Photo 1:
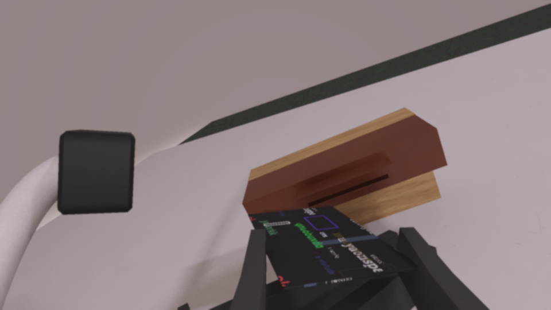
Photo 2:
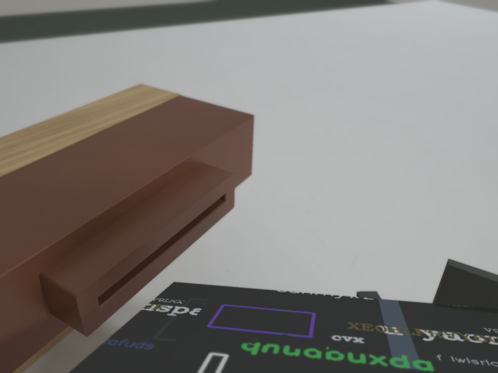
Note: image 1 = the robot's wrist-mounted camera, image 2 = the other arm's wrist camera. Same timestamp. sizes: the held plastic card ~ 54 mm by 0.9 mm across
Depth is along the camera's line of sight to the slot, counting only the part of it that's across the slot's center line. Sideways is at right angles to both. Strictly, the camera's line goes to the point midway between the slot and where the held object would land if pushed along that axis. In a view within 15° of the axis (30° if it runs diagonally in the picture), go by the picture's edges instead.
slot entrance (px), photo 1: [347, 191]
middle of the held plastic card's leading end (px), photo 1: [291, 210]
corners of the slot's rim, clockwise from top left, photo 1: [307, 203], [387, 174], [388, 178], [309, 207]
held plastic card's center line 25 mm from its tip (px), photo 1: [303, 223]
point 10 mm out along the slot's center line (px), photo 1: [350, 198]
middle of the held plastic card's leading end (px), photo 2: [123, 326]
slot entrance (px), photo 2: [172, 241]
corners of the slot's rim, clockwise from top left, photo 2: [98, 298], [225, 194], [225, 201], [100, 306]
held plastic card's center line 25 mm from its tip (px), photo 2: [243, 339]
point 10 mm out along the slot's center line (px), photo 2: [200, 254]
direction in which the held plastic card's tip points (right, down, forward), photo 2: [-0.98, -0.03, 0.20]
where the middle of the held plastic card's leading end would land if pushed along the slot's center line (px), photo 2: [63, 291]
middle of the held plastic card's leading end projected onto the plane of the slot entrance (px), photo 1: [290, 196]

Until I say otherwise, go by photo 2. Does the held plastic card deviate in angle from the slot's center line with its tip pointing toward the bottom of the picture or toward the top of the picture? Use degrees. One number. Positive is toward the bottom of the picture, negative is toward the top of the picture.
20

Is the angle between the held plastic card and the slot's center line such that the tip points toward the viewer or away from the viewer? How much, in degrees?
toward, 7 degrees

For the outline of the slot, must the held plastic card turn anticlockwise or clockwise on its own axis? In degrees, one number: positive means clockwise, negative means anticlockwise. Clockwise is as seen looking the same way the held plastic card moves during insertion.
-24

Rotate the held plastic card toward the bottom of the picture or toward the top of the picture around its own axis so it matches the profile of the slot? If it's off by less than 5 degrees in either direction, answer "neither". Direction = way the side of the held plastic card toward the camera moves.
down

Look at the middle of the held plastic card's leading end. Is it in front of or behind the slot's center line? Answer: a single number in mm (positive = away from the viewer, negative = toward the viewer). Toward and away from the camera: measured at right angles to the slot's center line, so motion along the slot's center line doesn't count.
-30.3

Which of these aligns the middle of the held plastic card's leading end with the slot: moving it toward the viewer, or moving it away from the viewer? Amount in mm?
away, 30.3 mm
